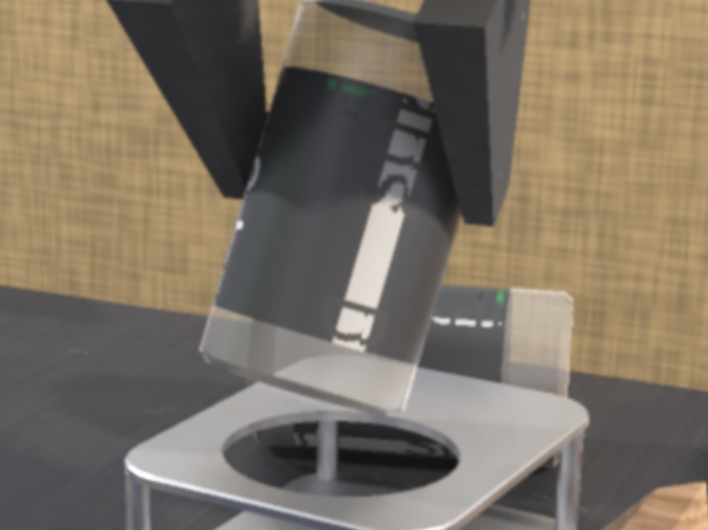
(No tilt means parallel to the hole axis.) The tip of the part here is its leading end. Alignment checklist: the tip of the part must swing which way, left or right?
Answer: right
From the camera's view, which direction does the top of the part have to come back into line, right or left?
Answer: Left
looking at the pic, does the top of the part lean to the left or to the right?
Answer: right
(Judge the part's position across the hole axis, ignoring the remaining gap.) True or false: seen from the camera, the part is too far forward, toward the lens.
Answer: False
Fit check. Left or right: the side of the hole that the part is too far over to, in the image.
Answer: Left
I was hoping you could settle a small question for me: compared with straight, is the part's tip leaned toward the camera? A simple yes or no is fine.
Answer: Yes
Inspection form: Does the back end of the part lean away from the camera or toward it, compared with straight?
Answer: The back end leans 16° away from the camera.
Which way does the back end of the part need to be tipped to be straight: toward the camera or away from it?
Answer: The back end needs to be tipped toward the camera.
